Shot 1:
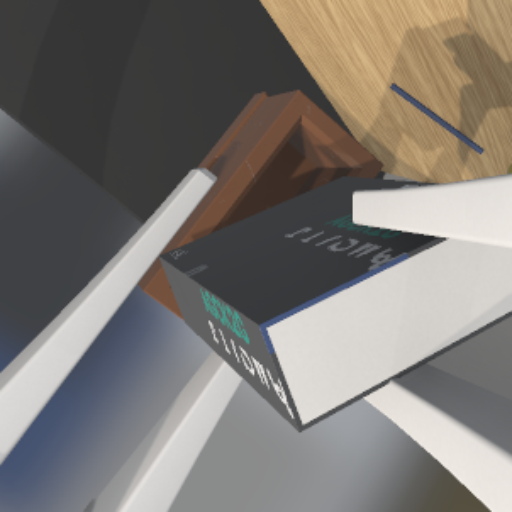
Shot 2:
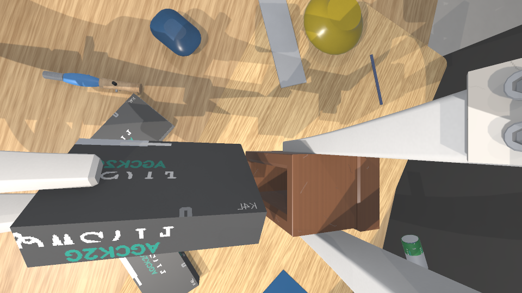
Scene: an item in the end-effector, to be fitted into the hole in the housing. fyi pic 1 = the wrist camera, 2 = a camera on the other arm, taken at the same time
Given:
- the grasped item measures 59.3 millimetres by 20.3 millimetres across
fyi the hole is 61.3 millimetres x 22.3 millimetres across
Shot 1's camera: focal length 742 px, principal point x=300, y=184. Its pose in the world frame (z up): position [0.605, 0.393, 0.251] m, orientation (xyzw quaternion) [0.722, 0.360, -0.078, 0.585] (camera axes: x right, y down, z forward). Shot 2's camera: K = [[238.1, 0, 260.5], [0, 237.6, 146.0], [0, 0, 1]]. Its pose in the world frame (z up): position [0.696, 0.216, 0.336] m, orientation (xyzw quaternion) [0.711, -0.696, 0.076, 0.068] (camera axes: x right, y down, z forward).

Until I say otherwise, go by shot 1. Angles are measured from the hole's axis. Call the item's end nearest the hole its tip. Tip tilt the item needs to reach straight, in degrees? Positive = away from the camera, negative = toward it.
+2°
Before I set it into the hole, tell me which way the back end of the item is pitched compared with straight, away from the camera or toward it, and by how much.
Away from the camera by 2°
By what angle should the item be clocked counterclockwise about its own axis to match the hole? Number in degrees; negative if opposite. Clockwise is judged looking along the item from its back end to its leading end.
+30
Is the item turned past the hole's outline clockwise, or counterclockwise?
clockwise
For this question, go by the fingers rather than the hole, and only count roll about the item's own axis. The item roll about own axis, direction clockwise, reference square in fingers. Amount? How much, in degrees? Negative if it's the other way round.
-22
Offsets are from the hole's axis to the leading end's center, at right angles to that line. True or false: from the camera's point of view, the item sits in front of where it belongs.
True
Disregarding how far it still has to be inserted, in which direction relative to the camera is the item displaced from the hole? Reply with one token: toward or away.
toward
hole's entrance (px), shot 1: x=270, y=224
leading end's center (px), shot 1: x=267, y=246
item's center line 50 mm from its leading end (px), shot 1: x=340, y=273
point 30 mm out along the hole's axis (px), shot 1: x=303, y=235
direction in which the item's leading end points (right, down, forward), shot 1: [-0.37, -0.04, 0.93]
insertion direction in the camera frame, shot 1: [-0.33, -0.04, 0.94]
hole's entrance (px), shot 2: x=262, y=183
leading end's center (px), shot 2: x=248, y=186
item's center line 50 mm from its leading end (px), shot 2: x=149, y=188
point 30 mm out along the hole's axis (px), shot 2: x=212, y=186
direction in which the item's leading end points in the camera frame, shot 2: [0.95, 0.03, 0.32]
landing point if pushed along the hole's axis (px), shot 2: x=267, y=185
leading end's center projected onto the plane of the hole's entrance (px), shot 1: x=256, y=242
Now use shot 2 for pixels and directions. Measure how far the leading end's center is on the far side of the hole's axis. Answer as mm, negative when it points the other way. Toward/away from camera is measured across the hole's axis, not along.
-6.7
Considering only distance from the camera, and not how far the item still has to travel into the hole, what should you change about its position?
Move it farther from the camera
